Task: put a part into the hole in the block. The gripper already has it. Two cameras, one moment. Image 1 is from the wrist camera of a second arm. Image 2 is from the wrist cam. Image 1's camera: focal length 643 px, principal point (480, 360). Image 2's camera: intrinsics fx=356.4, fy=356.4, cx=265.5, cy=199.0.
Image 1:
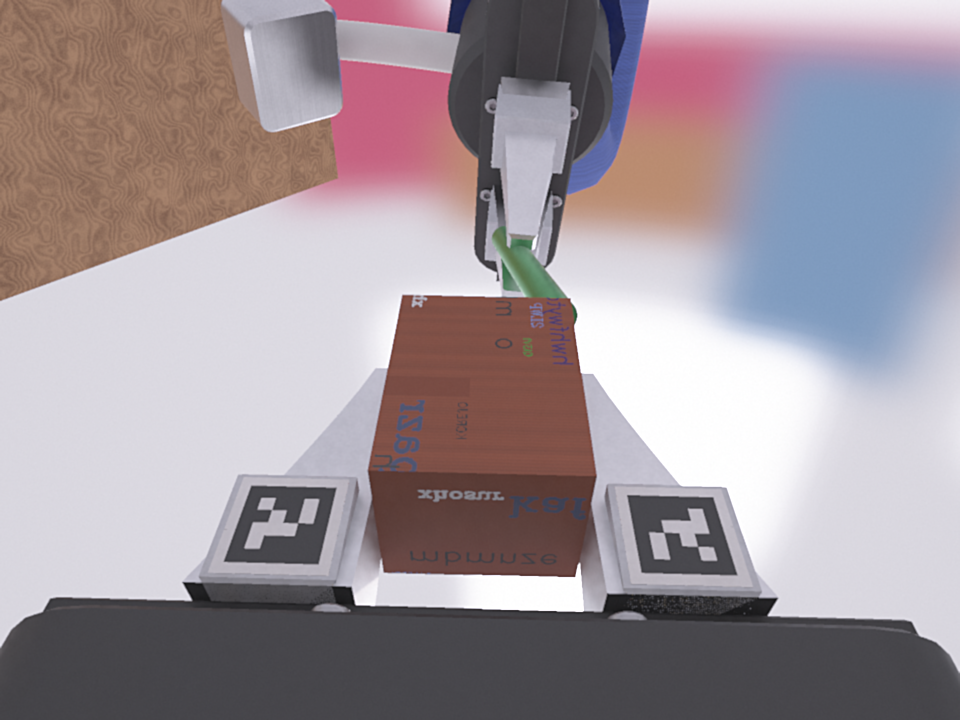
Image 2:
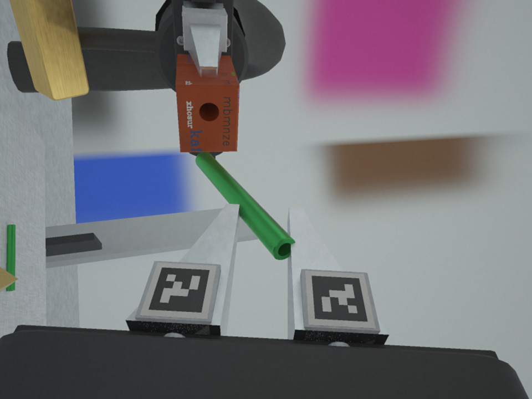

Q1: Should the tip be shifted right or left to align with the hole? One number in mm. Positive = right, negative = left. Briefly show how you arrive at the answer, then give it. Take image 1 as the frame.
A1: Tip at (559, 317), hole at (463, 347)
Gap along the axis ≈ 6.8 mm
Pushed straight in, it lands at (562, 338)
Its miss has a component of 98.4 px right
Scale that way ≈ 5.02 px/mm
Offset = 98.4 / 5.02 = 19.6 mm
=> -19.6

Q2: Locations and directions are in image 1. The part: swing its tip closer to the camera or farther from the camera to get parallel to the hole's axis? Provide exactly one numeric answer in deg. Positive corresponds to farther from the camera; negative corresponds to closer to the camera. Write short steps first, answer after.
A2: Tip at (559, 317)
50 mm back along its center line: (516, 255)
If it were straight, that would be at (545, 203)
The difference has a component of 46.3 px farther from the camera
At about 3.28 px/mm, that's 46.3 / 3.28 = 14.1 mm
Its tail end leans asin(14.1 / 50) = 16° that way, so its tip points closer to the camera
=> 16

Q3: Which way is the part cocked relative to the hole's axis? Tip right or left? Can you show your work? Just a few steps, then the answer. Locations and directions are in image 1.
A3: Tip at (559, 317)
50 mm back along its center line: (516, 255)
If it were straight, that would be at (545, 203)
The difference has a component of 29.9 px left
At about 3.71 px/mm, that's 29.9 / 3.71 = 8.1 mm
Its tail end leans asin(8.1 / 50) = 9° that way, so its tip points right
=> right
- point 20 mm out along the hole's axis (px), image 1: (467, 290)
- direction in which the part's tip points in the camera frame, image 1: [0.13, 0.40, -0.91]
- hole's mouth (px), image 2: (209, 112)
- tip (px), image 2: (203, 159)
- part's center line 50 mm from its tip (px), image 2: (252, 214)
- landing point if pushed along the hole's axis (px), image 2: (203, 151)

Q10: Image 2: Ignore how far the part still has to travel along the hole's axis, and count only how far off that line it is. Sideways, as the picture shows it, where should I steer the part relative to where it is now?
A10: Further right

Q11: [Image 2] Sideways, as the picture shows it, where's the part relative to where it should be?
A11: Too far left

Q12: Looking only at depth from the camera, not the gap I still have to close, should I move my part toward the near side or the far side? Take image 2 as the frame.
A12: Toward the near side.

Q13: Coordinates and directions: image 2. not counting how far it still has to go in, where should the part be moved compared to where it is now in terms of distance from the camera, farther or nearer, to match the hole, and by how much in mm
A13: nearer, 19.2 mm
